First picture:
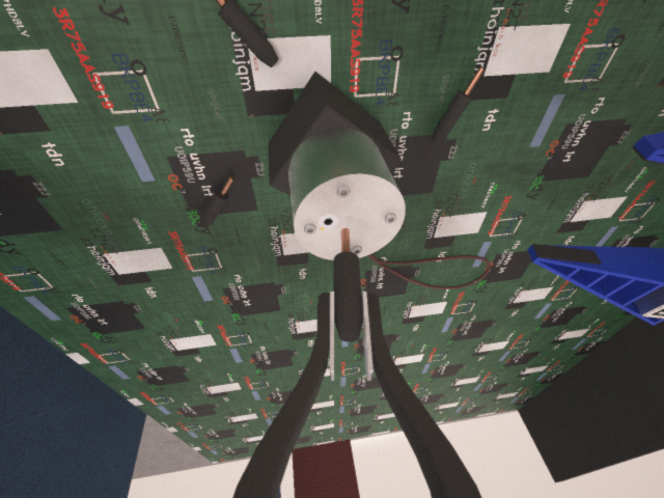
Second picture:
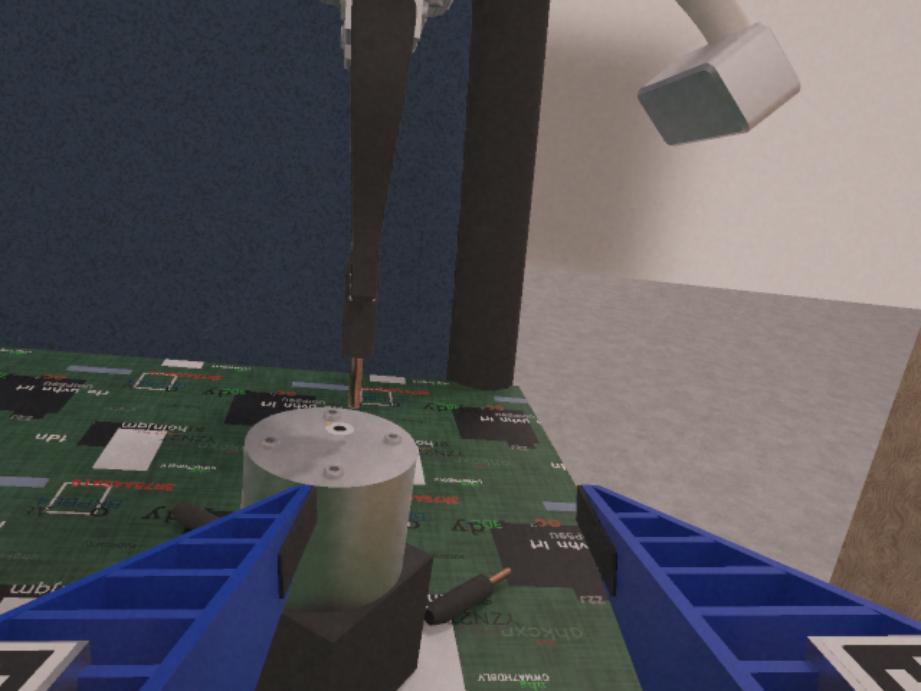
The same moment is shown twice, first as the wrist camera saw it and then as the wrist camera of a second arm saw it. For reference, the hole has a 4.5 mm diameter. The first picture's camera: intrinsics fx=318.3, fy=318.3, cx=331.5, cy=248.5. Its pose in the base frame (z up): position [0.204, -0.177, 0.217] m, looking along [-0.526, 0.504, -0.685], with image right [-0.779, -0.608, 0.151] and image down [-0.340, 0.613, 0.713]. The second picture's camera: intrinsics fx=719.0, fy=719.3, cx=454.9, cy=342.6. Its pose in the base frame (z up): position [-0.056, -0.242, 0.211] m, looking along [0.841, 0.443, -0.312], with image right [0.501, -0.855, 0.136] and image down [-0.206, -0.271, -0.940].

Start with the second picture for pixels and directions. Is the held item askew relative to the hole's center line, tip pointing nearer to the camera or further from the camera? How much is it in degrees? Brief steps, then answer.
If it were straight, the held item would be seen about 66° from end-on
It's seen about 74° from end-on
Its tail end leans 74 - 66 = 8° further from the camera, so its tip points nearer to the camera
Answer: Nearer, 8 degrees
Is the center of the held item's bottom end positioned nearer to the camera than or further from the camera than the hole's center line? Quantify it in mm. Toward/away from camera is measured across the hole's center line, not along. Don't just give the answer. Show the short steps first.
The second picture: tip at (353, 407), hole at (339, 428)
The first picture: tip at (345, 230), hole at (328, 221)
Let g be the gap along the axis, d the offset away from the second picture's camera, and s the offset to the right in the second picture
s ≈ 3.9 mm
In the second picture it looks 7.4 mm out along the axis: 0.9 g + 0.44 d = 7.4
In the first picture it looks 6.8 mm across the axis (right is positive): -0.98 d + 0.18 s = 6.8
Solving: g = 11.3 mm, d = -6.2 mm
Answer: Nearer, 6.2 mm
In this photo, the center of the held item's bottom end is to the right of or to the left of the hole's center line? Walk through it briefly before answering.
Tip at (353, 407), hole at (339, 428)
Gap along the axis ≈ 11.3 mm
Pushed straight in, it lands at (350, 437)
Its miss has a component of 11.5 px to the right
Scale that way ≈ 2.94 px/mm
Offset = 11.5 / 2.94 = 3.9 mm
Answer: Right
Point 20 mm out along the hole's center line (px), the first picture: (334, 250)
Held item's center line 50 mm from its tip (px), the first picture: (349, 327)
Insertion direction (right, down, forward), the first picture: [-0.15, -0.71, 0.68]
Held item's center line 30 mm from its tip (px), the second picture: (359, 318)
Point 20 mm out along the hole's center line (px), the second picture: (345, 375)
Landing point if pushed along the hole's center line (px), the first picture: (341, 214)
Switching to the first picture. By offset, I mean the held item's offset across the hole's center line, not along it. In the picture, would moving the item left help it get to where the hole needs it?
Yes
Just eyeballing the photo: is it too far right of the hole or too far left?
It's too far right.
